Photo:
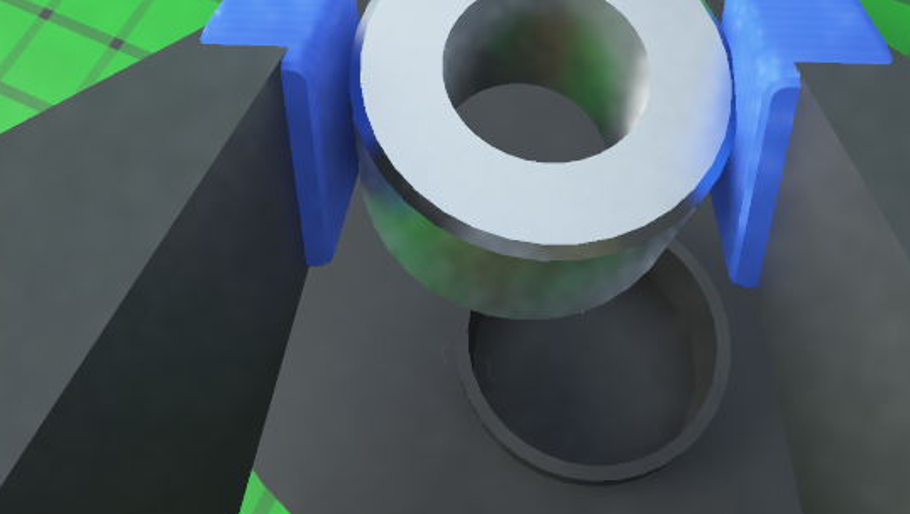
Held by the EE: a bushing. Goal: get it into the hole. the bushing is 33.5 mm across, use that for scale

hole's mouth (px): (591, 335)
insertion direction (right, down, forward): [0.06, 0.45, 0.89]
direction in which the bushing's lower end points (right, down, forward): [-0.04, 0.45, 0.89]
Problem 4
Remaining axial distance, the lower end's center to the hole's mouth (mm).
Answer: Can't tell exactly when looking along the axis: roughly 36 to 51 mm. A side view would help.
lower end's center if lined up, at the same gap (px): (624, 224)
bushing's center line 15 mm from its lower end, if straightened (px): (523, 90)
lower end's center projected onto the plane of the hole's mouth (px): (520, 286)
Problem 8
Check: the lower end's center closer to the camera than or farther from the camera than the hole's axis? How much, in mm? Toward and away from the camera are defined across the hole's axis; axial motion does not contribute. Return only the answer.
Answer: farther, 5.3 mm
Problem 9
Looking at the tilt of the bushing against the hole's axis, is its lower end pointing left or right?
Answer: left
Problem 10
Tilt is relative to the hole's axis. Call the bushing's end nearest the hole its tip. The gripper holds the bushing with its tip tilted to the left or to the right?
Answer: The tip is tilted to the left.
